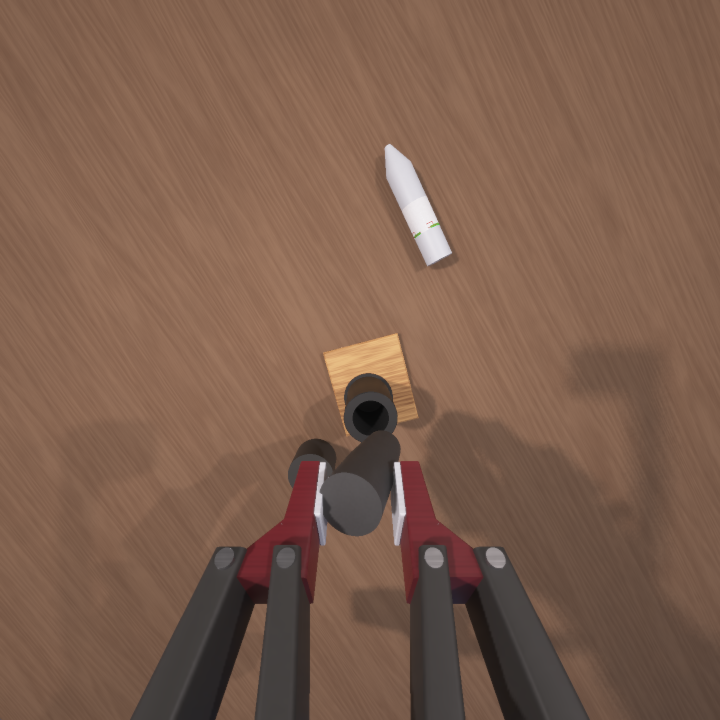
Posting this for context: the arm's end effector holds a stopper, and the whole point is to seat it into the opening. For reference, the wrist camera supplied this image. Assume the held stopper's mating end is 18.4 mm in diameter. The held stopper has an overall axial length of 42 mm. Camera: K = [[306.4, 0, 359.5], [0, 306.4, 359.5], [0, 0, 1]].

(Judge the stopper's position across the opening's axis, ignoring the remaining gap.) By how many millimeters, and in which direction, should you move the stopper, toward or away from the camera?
3 mm toward the camera
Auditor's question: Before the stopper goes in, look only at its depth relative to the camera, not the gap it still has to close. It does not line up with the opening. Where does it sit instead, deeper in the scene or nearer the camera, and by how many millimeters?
Deeper in the scene, 3 mm
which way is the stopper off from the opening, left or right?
right
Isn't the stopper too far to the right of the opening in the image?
Yes
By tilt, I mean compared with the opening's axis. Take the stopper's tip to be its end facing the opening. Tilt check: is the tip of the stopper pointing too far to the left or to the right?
right
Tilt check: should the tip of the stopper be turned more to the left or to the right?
left
